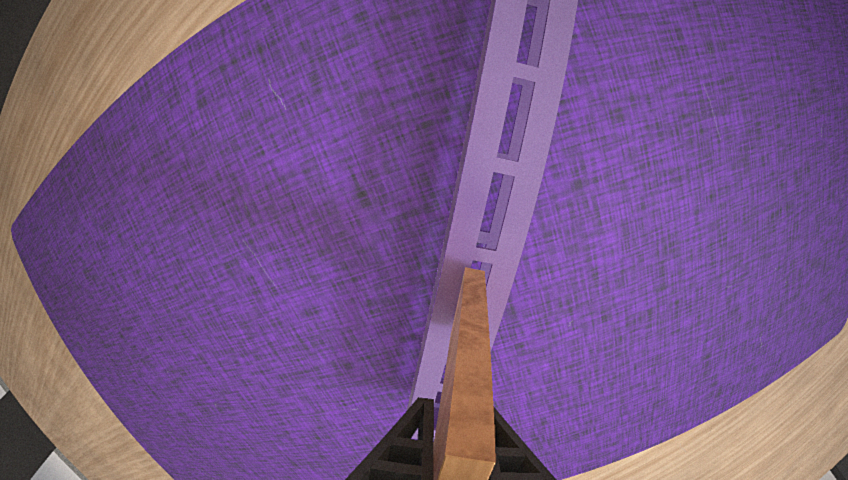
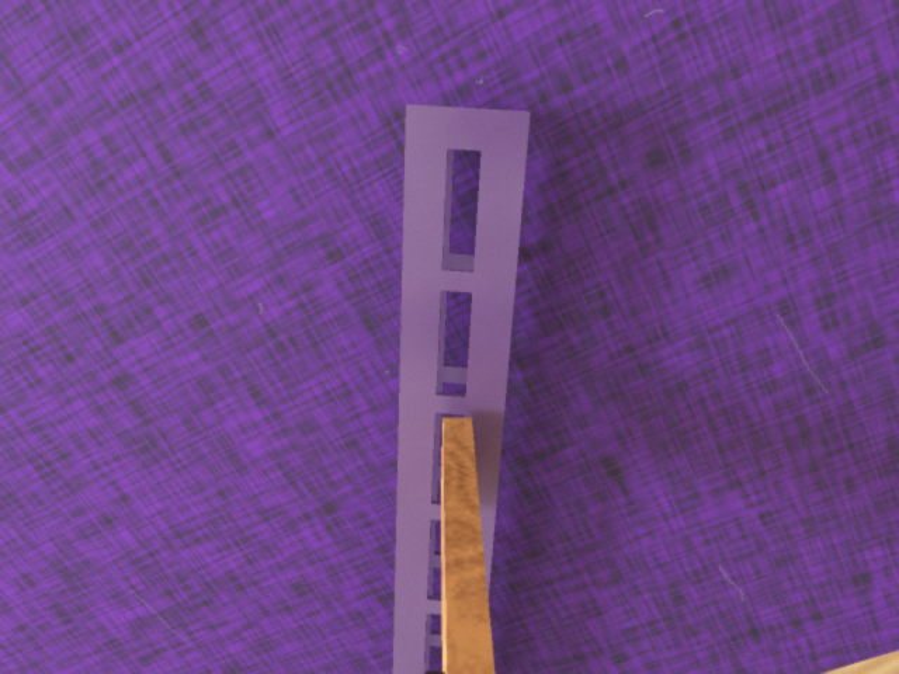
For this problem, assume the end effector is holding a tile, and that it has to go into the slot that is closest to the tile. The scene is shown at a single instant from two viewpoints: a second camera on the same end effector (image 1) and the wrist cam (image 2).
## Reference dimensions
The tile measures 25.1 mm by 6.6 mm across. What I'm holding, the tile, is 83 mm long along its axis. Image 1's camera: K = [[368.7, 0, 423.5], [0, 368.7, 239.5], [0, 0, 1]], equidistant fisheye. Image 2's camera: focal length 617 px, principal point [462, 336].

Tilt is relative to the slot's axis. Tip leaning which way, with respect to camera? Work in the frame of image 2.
Toward the camera.
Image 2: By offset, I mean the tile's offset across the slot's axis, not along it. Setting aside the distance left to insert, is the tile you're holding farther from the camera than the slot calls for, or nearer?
Nearer
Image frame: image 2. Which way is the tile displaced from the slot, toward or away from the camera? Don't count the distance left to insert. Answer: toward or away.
toward
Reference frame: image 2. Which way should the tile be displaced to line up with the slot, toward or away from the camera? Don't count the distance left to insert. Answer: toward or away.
away
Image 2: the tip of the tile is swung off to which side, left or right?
left
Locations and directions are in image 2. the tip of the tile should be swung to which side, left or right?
right
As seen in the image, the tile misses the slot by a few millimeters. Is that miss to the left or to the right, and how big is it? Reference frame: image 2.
To the right, 2 mm
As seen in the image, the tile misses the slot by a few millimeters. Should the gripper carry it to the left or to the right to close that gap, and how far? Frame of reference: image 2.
To the left, 2 mm
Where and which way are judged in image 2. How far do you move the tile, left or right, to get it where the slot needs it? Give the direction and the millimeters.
2 mm left
